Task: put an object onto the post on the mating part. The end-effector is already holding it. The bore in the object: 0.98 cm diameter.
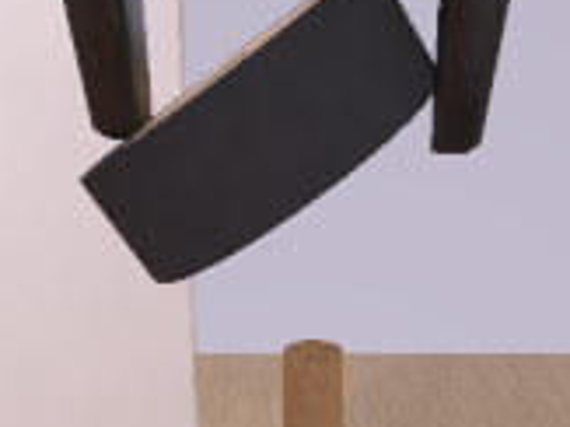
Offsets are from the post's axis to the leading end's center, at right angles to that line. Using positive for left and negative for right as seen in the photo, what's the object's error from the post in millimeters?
+3 mm
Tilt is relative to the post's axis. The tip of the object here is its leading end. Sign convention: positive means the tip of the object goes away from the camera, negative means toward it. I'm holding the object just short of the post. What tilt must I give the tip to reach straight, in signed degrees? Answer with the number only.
5
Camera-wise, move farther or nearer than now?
Nearer
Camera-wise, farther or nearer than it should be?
Farther
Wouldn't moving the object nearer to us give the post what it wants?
Yes
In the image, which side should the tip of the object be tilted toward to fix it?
Left
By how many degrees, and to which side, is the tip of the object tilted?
34° to the right
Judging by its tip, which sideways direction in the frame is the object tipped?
Right
